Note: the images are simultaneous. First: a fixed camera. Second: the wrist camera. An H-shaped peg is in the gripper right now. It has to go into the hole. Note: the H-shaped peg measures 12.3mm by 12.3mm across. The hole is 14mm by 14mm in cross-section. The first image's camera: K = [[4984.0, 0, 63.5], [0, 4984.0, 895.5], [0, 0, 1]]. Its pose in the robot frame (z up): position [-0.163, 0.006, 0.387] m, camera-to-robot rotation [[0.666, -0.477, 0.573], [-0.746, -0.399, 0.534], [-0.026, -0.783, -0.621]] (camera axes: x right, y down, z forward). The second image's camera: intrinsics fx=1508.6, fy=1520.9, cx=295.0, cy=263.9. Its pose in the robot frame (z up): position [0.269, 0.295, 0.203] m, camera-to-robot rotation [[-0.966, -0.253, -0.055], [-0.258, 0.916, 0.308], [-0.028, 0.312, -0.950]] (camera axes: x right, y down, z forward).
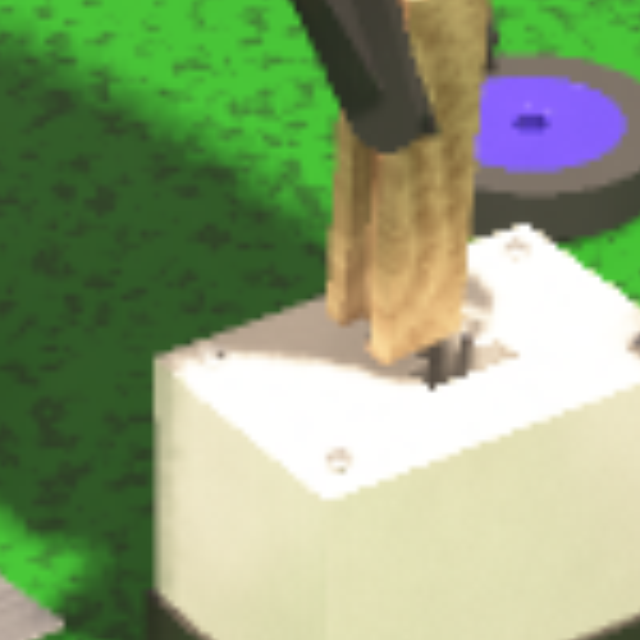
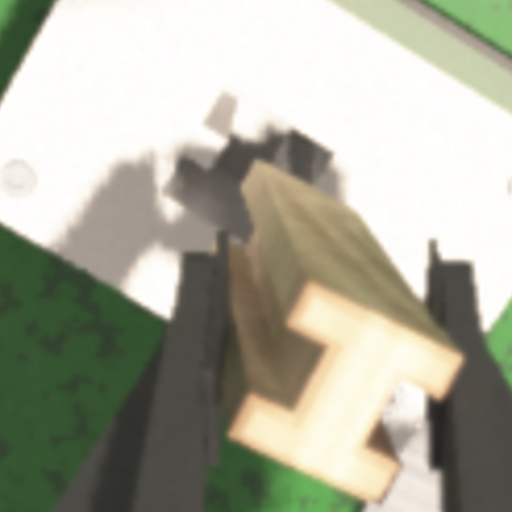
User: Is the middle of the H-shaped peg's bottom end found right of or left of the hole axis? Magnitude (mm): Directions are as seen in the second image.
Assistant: right, 4.6 mm

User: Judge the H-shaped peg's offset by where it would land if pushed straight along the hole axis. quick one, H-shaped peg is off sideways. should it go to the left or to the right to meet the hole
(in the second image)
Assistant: to the left

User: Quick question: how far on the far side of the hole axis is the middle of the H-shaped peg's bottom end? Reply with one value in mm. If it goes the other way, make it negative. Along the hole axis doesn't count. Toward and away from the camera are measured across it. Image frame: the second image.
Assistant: 4.9

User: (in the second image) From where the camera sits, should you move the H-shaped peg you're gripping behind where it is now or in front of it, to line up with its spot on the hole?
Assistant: In front

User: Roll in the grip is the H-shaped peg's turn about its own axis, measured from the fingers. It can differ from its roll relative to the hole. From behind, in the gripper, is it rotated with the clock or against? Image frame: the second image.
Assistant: with

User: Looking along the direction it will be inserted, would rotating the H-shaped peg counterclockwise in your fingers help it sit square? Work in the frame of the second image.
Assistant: Yes

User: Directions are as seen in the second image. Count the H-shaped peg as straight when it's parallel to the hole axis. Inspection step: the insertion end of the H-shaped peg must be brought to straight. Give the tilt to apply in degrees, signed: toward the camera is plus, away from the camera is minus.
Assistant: 7°

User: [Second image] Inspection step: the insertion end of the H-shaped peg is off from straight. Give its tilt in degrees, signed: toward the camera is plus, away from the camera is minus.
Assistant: -7°

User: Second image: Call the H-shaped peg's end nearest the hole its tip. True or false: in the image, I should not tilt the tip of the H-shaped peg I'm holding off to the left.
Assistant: True

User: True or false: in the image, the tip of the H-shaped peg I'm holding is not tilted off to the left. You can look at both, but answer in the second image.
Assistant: False

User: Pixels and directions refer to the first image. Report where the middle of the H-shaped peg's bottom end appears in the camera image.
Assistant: [393, 325]

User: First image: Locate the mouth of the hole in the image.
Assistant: [445, 346]

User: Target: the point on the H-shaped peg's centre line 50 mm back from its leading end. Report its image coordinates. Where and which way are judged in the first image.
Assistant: [416, 5]

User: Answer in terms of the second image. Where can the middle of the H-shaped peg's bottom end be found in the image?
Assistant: [280, 234]

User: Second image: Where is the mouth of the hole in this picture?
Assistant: [247, 174]

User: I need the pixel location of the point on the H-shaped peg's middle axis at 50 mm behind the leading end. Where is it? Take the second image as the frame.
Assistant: [334, 368]

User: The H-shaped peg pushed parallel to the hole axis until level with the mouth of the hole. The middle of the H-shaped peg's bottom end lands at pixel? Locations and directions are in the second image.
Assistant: [281, 224]

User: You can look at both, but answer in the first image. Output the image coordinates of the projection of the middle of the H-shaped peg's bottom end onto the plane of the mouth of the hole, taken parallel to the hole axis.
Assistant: [392, 351]
